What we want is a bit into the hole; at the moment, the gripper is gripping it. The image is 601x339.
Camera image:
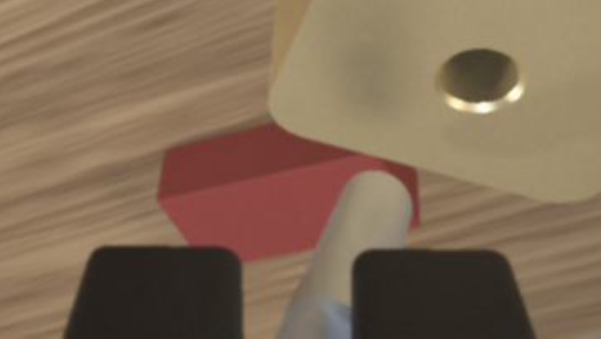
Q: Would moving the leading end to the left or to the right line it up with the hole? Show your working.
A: Leading end at (376, 203), hole at (479, 81)
Gap along the axis ≈ 8.2 mm
Pushed straight in, it lands at (376, 150)
Its miss has a component of 107.9 px to the left
Scale that way ≈ 8.28 px/mm
Offset = 107.9 / 8.28 = 13.0 mm
=> Right

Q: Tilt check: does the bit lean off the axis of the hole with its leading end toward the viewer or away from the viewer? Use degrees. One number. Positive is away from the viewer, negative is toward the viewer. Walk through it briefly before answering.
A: If it were straight, the bit would be seen about 52° from end-on
It's seen about 21° from end-on
Its back end leans 52 - 21 = 31° toward the viewer, so its leading end points away from the viewer
=> 31

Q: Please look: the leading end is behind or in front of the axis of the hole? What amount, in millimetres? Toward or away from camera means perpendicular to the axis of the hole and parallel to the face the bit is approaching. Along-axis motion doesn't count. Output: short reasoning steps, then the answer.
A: Leading end at (376, 203), hole at (479, 81)
Gap along the axis ≈ 8.2 mm
Pushed straight in, it lands at (376, 150)
Its miss has a component of 66.4 px away from the viewer
Scale that way ≈ 5.59 px/mm
Offset = 66.4 / 5.59 = 11.9 mm
=> Behind, 11.9 mm

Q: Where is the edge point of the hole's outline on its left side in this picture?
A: (439, 82)

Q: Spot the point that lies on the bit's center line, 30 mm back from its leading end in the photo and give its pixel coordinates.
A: (335, 312)

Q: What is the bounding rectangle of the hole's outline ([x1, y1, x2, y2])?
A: [439, 52, 520, 108]

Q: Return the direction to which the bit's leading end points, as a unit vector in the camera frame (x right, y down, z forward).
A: [0.27, -0.08, 0.96]

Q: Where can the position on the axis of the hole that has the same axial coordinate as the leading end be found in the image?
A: (486, 134)
